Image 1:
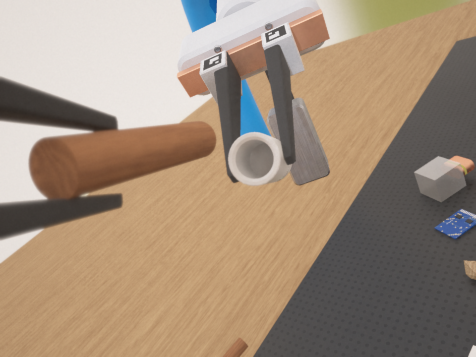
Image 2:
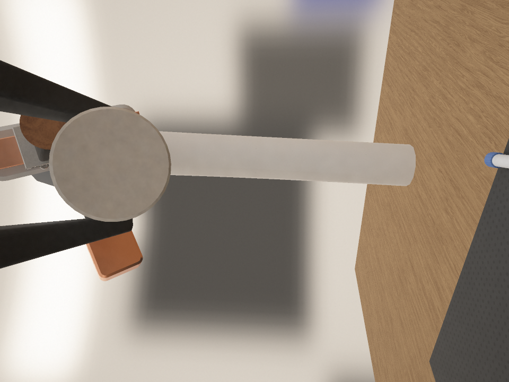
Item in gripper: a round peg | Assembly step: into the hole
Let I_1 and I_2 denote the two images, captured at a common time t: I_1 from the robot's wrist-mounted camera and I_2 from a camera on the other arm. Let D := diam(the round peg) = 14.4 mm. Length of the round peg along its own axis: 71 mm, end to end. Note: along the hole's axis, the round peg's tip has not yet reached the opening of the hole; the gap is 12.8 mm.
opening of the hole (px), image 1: [253, 159]
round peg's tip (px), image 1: [199, 139]
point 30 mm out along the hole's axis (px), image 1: [231, 157]
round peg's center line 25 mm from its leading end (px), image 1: [165, 146]
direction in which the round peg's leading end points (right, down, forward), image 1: [0.36, -0.19, 0.92]
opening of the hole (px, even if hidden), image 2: [101, 174]
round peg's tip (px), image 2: [48, 124]
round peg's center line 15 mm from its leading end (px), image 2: [57, 126]
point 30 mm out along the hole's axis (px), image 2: [95, 179]
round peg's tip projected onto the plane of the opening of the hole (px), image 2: [45, 115]
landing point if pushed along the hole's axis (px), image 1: [211, 141]

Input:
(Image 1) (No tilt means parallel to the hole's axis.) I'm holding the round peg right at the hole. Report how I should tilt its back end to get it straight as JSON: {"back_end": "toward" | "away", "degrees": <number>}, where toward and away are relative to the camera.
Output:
{"back_end": "toward", "degrees": 3}

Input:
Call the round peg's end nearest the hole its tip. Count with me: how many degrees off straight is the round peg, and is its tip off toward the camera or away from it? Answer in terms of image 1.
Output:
3 degrees, toward the camera.

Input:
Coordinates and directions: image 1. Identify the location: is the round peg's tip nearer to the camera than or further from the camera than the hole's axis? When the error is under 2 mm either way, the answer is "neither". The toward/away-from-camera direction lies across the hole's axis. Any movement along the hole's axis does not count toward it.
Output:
further

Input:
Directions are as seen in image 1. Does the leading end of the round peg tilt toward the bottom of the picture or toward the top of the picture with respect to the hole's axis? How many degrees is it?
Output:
10° up

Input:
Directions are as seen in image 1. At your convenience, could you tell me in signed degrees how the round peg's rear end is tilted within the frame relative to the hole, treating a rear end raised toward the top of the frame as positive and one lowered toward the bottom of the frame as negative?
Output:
-10°

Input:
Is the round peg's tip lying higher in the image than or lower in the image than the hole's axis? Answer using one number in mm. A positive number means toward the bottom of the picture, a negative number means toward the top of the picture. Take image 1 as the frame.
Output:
-4.8

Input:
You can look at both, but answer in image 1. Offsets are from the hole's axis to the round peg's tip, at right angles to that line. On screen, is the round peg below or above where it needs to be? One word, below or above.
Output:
above
